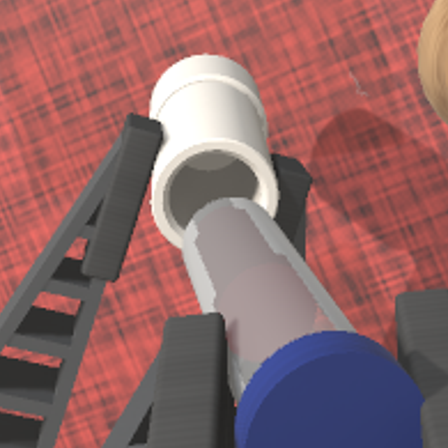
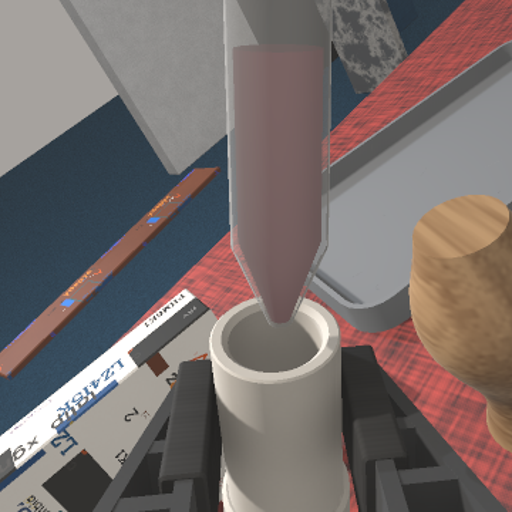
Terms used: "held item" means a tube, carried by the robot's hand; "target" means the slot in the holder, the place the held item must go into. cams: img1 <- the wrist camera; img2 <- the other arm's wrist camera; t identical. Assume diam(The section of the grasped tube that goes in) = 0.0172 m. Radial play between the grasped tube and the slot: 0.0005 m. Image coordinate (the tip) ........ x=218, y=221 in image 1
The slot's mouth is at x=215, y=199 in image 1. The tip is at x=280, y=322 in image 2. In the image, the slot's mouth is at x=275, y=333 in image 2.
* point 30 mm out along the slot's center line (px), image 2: x=264, y=193

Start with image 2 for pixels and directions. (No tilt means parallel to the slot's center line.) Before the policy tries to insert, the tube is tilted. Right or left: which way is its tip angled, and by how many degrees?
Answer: Left, 3 degrees

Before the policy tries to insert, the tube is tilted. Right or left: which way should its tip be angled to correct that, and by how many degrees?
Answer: Right, 3 degrees

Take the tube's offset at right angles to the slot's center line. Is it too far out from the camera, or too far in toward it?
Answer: Too far in toward the camera, 2.4 mm.

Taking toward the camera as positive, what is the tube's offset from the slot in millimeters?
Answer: 2.4 mm
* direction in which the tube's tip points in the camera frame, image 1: [-0.27, -0.07, 0.96]
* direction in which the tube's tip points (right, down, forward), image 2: [0.00, 0.96, 0.28]

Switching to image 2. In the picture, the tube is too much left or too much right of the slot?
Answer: Too much right
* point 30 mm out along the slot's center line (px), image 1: x=222, y=268
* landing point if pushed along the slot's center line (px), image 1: x=217, y=211
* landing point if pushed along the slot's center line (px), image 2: x=281, y=341
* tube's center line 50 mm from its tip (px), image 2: x=278, y=44

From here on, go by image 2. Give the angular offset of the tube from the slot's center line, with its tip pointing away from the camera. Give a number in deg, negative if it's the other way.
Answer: -9

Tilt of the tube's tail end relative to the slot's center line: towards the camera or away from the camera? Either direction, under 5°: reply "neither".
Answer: away

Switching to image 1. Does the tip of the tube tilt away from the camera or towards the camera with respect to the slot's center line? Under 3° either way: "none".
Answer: away
